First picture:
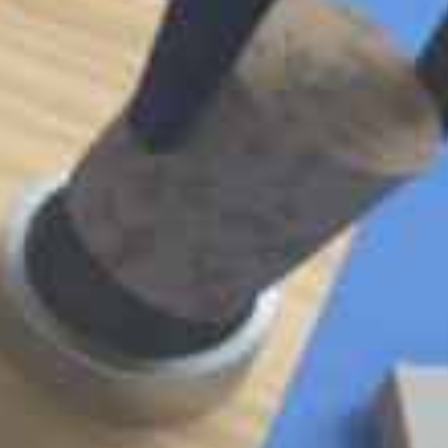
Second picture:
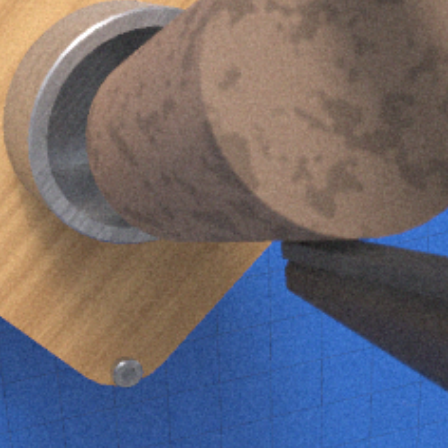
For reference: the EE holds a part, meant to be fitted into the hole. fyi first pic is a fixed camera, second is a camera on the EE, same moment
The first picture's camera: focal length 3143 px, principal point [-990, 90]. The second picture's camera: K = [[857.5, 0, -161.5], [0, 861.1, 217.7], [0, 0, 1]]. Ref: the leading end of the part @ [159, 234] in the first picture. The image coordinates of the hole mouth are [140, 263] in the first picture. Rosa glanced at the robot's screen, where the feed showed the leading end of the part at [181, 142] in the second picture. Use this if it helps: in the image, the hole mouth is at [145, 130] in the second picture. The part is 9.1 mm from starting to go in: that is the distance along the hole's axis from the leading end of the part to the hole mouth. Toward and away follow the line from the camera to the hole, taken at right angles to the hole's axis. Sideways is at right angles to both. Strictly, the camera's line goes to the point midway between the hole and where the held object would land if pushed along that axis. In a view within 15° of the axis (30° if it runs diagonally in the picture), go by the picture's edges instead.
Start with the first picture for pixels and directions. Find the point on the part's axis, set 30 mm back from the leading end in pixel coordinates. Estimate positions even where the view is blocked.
[295, 103]

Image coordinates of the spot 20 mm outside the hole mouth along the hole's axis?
[173, 181]

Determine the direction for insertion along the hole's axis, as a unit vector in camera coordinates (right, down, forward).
[0.05, 0.62, 0.79]

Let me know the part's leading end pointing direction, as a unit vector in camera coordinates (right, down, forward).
[-0.35, 0.62, 0.70]

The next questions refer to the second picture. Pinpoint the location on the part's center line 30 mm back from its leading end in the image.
[310, 95]

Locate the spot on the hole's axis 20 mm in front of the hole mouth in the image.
[211, 162]

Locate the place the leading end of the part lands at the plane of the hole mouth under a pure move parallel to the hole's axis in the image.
[153, 129]

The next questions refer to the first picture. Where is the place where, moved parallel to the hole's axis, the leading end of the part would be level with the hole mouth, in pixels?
[145, 271]

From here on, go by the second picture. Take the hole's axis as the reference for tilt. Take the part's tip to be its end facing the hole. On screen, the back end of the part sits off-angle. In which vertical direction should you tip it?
Down

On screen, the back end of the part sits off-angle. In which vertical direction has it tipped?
Up

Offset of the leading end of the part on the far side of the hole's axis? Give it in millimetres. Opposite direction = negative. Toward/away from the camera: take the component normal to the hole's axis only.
1

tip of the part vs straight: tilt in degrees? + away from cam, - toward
+11°

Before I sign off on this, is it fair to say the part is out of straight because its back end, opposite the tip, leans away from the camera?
No

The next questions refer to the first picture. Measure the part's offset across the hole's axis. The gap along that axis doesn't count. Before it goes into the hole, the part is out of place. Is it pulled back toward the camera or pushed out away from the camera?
Pulled back

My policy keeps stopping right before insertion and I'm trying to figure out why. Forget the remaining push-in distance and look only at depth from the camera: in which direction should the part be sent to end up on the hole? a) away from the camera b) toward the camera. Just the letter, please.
a

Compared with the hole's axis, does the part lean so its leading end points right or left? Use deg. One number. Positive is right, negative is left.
-19
